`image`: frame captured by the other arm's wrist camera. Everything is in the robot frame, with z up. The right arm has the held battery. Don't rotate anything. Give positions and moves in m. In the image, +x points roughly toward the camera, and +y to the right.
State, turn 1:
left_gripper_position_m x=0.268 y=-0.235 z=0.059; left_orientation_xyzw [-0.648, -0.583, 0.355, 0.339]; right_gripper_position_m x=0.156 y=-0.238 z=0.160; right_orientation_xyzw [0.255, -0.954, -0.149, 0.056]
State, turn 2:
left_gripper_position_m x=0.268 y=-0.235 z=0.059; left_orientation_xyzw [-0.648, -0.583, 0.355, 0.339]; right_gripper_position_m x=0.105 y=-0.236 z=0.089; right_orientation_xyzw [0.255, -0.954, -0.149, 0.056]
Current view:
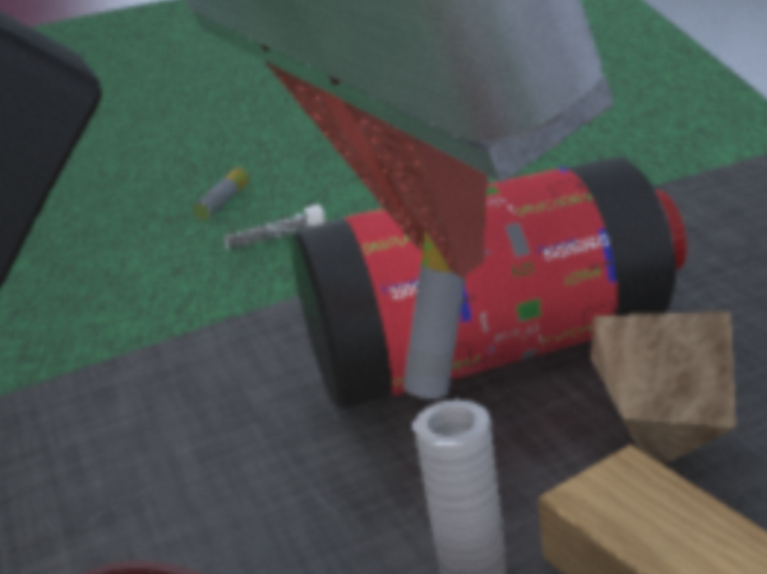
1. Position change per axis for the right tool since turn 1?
x=-0.051 y=0.002 z=-0.071

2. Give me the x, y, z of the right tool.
x=0.105 y=-0.236 z=0.089
